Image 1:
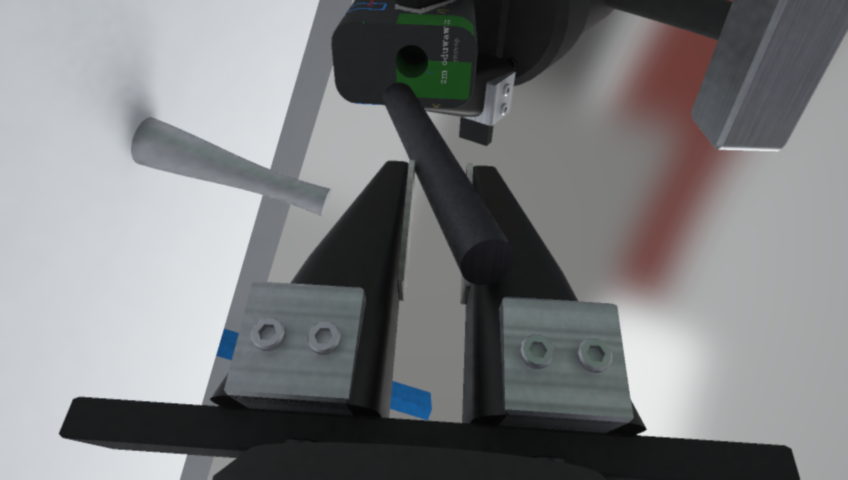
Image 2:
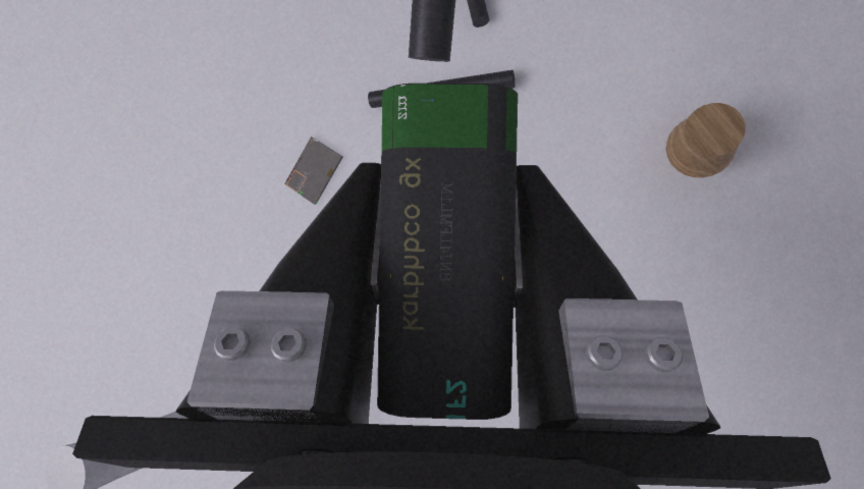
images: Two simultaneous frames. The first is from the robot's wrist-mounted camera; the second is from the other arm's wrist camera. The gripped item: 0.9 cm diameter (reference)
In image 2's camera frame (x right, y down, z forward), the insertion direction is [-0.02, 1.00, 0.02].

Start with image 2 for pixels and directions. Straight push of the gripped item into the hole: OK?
No. Swing the gripped item's tail end 4° to the left and 16° away from the viewer, pivoting on its tip. Move the gripped item 6.3 mm to the right and 2.8 mm toward the viewer. Then slide it straight in.
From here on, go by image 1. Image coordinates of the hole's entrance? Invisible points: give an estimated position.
(411, 61)
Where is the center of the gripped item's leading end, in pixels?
(398, 98)
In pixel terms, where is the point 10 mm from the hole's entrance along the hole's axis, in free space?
(408, 74)
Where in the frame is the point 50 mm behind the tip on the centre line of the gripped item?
(442, 179)
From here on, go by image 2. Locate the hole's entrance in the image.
(458, 111)
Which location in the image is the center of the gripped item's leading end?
(429, 59)
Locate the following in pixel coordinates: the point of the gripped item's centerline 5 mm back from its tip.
(431, 34)
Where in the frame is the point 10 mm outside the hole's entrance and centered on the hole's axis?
(459, 63)
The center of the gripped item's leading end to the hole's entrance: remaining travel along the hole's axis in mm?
11.7 mm
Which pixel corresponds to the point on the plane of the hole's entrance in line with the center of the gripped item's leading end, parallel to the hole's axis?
(428, 114)
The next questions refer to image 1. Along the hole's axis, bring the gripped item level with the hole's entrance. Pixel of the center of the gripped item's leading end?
(402, 82)
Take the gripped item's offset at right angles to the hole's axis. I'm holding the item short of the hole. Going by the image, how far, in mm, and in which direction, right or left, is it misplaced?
1.3 mm, left
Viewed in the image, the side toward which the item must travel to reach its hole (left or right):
Right
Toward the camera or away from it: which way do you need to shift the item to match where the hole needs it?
Toward
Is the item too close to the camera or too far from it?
Too far
